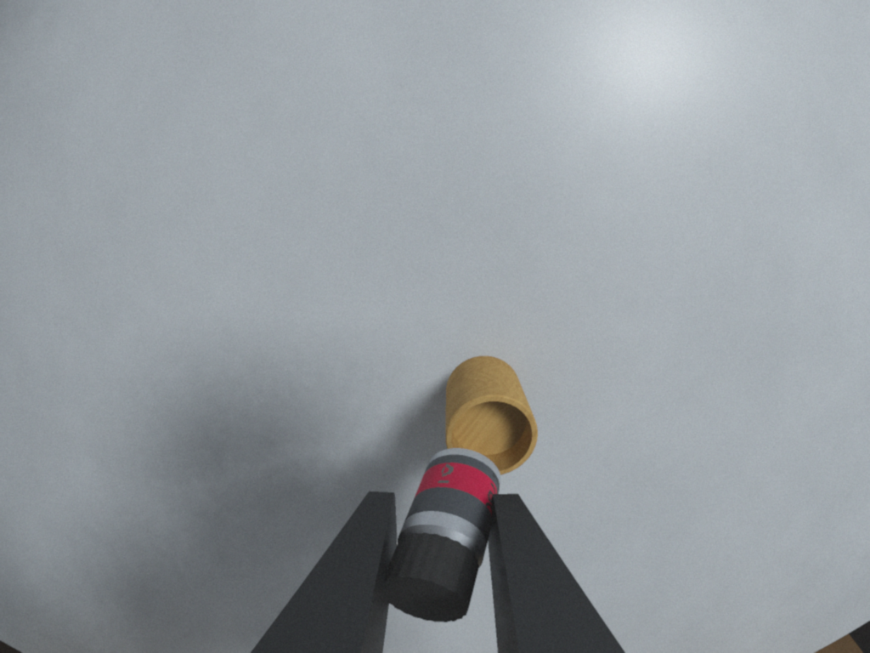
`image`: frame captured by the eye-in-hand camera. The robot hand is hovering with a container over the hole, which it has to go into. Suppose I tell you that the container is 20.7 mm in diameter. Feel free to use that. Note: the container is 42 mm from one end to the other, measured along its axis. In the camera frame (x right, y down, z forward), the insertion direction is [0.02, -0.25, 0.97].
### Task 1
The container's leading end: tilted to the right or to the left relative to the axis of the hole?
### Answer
Right
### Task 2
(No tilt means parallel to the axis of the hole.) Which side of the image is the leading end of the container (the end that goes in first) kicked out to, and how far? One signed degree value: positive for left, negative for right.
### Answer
-15°
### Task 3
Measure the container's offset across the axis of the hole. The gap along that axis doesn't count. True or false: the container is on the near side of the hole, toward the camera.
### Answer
False
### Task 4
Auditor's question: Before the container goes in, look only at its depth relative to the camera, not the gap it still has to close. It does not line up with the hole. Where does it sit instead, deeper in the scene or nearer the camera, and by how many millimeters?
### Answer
Deeper in the scene, 7 mm
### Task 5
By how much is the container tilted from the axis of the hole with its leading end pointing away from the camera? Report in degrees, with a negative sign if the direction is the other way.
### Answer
-11
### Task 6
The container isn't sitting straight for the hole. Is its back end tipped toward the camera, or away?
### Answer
Away
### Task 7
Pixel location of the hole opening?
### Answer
(492, 438)
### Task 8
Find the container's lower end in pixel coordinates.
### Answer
(465, 471)
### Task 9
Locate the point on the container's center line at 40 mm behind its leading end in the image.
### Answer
(426, 592)
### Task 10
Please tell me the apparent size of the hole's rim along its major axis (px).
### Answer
81 px
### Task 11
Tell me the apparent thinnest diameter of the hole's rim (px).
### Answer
70 px
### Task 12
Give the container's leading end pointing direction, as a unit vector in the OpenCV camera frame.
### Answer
[0.25, -0.45, 0.86]
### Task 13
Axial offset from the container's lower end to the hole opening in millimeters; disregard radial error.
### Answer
5 mm
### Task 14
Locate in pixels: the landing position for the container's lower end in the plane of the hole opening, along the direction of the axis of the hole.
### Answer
(464, 462)
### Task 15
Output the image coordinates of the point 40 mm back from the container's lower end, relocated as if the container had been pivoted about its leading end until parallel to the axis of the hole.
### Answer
(471, 572)
